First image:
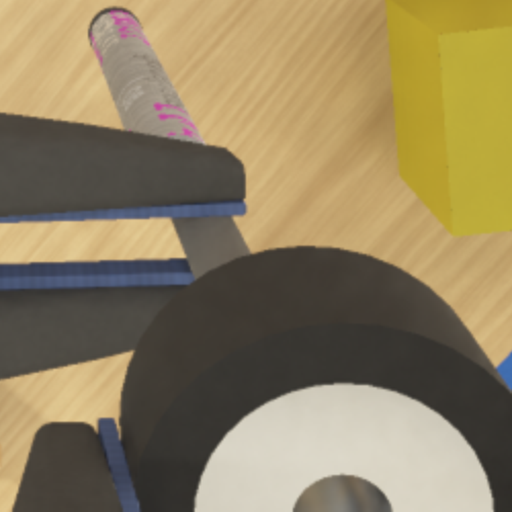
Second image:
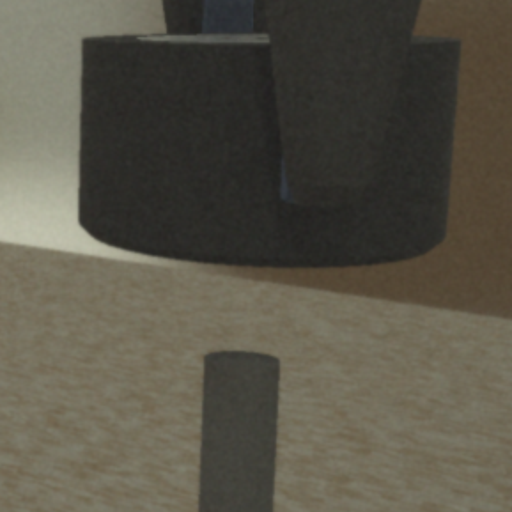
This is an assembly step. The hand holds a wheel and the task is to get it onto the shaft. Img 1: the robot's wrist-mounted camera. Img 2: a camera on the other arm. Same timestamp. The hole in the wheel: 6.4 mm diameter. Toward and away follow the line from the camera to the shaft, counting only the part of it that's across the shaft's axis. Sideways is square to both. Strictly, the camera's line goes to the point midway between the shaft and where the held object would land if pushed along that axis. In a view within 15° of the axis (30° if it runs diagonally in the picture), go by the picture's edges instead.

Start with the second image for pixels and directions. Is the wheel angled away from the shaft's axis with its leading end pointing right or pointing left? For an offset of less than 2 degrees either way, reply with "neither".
neither
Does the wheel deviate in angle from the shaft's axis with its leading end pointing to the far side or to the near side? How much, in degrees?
3 degrees to the far side
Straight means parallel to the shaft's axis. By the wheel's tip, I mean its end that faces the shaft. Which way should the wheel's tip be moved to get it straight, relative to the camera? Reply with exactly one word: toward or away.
toward
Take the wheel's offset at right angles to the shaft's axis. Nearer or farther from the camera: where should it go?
nearer
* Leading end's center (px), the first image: [302, 415]
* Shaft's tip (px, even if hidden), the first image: [262, 351]
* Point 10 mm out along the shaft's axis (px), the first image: [289, 408]
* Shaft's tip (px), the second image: [241, 358]
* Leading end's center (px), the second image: [254, 234]
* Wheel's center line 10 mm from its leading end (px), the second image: [261, 103]
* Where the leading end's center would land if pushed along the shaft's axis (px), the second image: [249, 355]
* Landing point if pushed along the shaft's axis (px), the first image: [276, 361]
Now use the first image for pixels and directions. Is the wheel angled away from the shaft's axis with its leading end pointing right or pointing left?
Right
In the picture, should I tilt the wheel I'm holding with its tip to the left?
Yes
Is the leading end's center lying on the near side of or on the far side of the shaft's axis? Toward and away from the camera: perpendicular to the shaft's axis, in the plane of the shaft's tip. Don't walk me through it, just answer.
Far side
